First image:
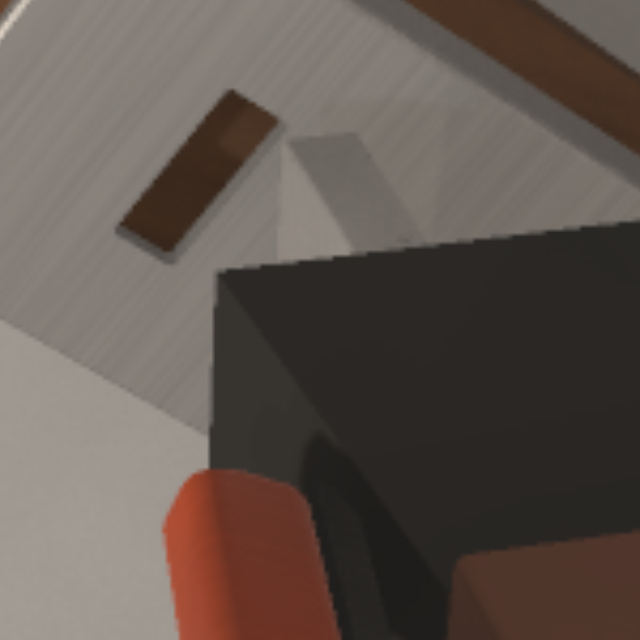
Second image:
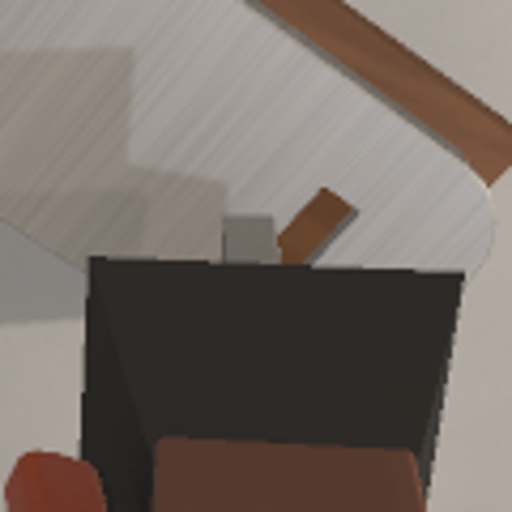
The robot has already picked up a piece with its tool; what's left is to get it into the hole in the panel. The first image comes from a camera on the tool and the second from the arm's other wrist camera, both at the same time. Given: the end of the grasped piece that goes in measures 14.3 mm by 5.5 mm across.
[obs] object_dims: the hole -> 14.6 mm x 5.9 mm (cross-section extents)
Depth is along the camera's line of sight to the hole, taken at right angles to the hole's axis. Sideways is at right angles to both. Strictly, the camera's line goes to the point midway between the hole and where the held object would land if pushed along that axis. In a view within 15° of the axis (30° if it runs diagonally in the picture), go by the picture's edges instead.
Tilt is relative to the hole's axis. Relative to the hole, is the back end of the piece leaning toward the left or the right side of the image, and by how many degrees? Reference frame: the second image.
Toward the left side, 6 degrees
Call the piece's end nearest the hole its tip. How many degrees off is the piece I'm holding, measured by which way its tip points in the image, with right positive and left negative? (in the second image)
6°
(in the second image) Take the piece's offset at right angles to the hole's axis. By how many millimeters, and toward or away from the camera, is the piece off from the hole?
3 mm toward the camera.
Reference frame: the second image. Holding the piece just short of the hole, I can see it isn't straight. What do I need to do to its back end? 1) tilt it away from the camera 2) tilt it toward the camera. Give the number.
1
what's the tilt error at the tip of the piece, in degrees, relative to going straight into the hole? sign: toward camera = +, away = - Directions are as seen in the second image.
-4°
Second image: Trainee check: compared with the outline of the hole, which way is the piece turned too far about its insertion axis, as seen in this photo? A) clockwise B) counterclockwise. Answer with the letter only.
B
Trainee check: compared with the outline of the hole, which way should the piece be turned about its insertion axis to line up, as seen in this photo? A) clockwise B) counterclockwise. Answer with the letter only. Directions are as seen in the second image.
A
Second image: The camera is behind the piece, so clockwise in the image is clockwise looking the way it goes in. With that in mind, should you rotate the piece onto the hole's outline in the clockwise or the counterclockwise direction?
Rotate it in the clockwise direction.
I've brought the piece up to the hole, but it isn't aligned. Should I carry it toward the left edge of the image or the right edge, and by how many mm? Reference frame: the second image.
The right edge, 7 mm
